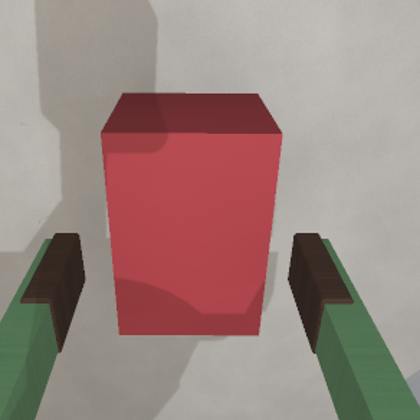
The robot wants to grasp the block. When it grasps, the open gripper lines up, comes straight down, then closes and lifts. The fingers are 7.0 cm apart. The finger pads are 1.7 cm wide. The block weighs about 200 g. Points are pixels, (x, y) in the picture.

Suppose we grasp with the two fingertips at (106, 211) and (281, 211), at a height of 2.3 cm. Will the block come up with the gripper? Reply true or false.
true
